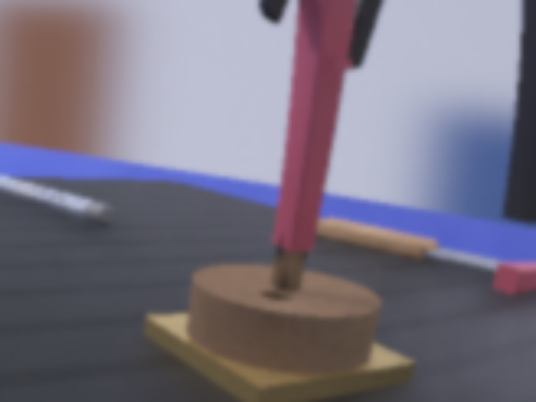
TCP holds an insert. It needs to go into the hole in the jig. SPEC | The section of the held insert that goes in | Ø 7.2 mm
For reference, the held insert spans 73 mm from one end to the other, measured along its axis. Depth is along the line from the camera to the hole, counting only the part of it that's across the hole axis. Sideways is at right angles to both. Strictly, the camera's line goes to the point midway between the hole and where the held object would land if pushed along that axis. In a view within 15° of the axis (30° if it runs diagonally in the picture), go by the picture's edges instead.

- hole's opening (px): (277, 295)
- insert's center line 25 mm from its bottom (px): (303, 179)
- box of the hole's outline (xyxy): [261, 291, 294, 300]
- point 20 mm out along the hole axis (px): (290, 205)
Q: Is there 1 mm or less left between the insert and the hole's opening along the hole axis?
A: yes
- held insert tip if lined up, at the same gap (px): (278, 293)
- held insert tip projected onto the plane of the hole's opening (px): (284, 288)
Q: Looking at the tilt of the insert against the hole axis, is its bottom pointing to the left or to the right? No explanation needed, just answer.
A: left
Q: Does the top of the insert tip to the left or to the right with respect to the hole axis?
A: right
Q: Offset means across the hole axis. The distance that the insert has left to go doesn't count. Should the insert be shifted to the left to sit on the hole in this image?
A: Yes
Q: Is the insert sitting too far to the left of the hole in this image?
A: No
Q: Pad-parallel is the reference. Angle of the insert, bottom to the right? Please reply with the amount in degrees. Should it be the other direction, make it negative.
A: +22.1
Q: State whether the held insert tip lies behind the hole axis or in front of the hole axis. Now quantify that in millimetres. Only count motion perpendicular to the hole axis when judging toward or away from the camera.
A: Unclear from this view: probably between 1.0 mm behind and 13.0 mm behind. I'd look again from closer, or from another side.
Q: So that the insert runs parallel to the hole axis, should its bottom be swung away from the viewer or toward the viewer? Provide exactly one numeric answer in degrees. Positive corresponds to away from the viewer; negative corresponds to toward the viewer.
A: -3.7
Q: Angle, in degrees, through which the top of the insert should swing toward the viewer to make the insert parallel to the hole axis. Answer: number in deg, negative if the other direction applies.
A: -3.7
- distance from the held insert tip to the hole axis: 7.6 mm
